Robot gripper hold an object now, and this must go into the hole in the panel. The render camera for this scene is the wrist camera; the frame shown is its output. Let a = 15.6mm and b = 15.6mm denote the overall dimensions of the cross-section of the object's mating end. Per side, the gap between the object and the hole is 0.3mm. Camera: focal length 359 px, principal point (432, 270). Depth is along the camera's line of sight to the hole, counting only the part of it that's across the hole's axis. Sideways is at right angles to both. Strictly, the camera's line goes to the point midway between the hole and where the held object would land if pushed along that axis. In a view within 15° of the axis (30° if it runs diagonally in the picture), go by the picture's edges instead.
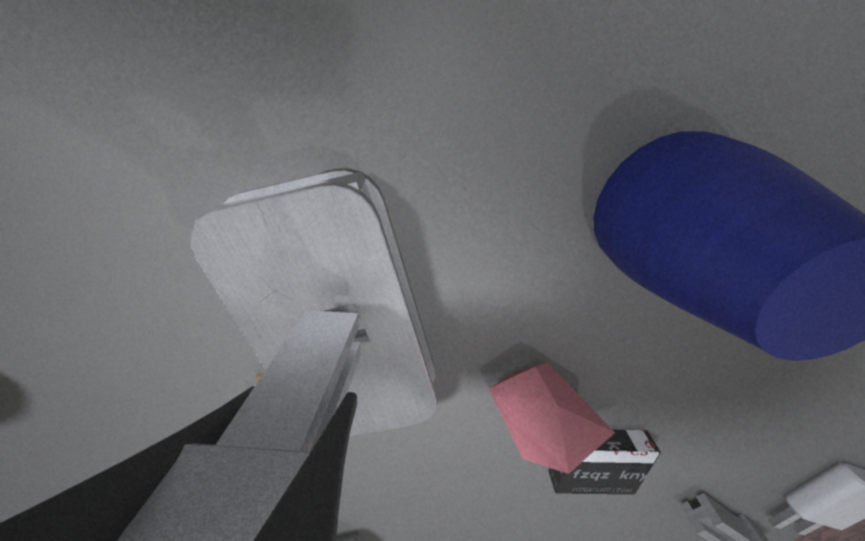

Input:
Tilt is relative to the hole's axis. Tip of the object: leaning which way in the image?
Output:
Right
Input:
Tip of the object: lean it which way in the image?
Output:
Left
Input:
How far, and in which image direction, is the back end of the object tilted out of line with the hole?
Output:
5° to the left
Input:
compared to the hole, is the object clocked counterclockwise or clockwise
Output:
clockwise
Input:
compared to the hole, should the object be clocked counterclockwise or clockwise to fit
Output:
counterclockwise
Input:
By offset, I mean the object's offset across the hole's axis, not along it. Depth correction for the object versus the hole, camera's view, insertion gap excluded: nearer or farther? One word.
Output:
farther
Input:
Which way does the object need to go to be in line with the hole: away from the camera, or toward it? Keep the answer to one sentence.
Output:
It needs to go away from the camera.
